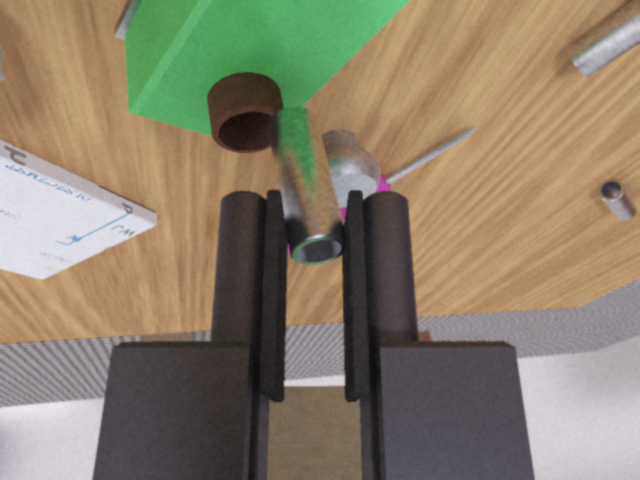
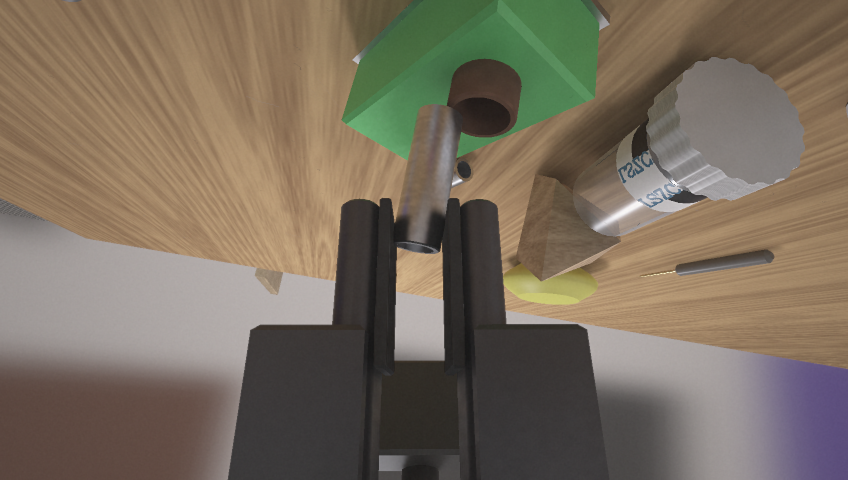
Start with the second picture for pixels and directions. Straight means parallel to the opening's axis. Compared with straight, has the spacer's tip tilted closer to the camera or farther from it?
Closer to the camera.
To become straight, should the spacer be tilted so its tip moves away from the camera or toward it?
It should be tilted so its tip moves away from the camera.
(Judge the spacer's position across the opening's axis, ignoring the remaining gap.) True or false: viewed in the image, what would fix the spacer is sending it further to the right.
True
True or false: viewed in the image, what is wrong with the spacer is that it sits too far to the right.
False
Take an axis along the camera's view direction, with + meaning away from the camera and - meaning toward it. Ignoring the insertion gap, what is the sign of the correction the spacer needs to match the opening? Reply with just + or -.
-
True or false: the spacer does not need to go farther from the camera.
True
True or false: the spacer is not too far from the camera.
False
